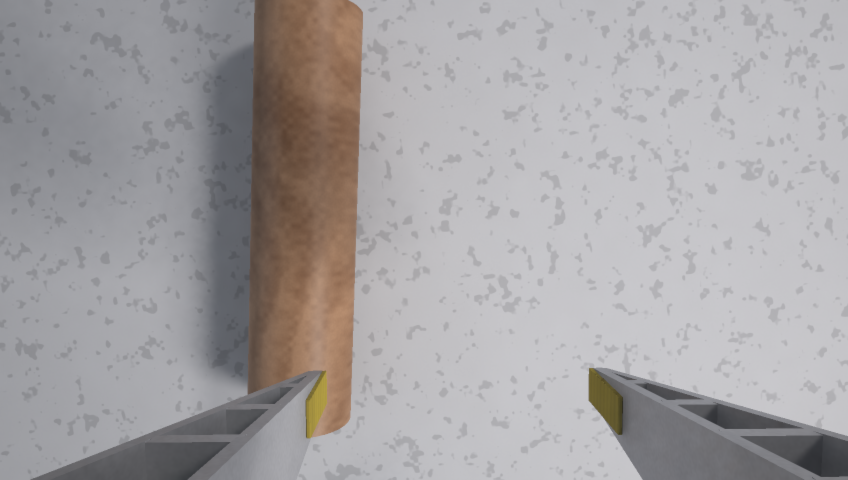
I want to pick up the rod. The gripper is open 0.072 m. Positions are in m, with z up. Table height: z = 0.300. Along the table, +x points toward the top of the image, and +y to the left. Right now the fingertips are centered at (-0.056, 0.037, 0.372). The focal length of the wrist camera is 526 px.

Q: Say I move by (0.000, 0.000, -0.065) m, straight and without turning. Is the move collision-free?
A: No.

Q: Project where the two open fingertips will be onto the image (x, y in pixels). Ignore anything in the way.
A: (356, 329) and (536, 328)

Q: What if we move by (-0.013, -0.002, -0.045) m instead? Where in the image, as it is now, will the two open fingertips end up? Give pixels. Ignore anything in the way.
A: (355, 380) and (554, 378)

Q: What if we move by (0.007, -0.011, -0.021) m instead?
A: (374, 340) and (603, 338)

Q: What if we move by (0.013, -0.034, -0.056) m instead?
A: (442, 302) and (631, 300)

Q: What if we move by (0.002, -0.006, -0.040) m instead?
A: (362, 340) and (567, 338)

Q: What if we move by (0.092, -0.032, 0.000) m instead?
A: (443, 42) and (715, 41)
